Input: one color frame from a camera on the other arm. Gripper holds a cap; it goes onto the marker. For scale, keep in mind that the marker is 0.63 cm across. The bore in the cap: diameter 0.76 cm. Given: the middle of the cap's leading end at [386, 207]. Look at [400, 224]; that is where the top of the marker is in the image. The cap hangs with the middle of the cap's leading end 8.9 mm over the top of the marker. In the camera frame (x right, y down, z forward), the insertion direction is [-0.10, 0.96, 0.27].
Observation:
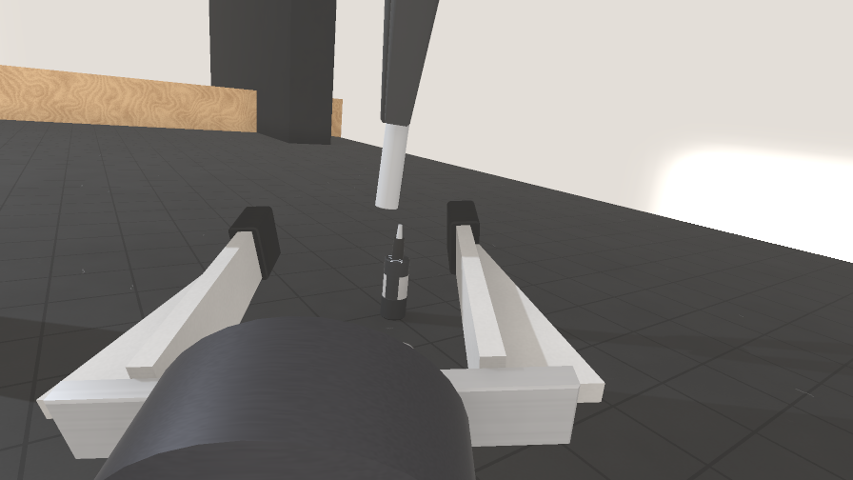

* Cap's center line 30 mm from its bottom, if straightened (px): [390, 146]
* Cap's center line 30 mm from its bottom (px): [394, 146]
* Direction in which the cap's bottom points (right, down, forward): [-0.15, 0.96, 0.23]

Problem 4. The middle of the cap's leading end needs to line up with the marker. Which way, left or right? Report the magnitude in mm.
Right, 7.7 mm

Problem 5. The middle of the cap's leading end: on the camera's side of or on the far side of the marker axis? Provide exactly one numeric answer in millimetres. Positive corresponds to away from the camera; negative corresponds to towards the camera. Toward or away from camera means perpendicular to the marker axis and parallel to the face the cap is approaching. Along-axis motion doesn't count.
-1.1

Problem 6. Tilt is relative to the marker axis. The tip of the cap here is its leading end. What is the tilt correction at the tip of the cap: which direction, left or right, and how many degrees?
Right, 3.3°

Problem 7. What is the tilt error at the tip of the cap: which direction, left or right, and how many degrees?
Left, 3.3°
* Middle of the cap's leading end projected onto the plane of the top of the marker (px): [385, 224]
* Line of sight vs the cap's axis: 79.7°
